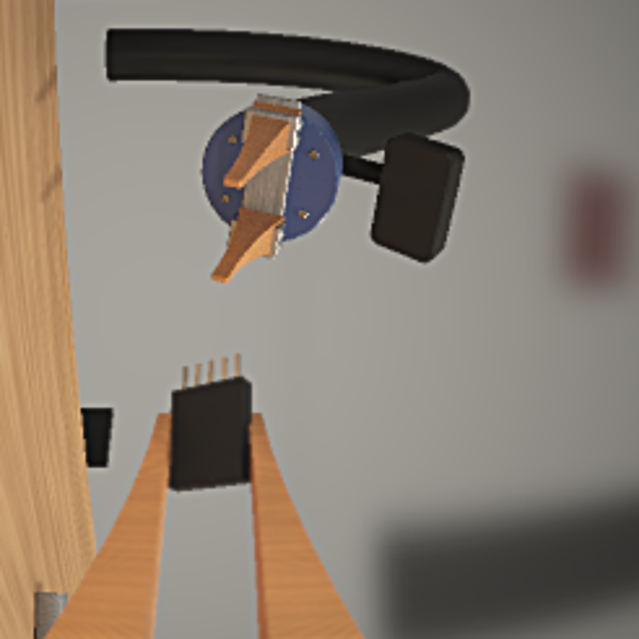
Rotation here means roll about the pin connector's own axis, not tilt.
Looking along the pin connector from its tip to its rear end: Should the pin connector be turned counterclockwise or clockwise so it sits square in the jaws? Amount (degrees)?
counterclockwise, 29.7°
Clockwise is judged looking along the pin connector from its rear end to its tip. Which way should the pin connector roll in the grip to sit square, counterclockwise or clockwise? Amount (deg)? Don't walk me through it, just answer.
clockwise, 29.7°
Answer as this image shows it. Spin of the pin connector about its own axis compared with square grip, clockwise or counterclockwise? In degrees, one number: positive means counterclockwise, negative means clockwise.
29.7
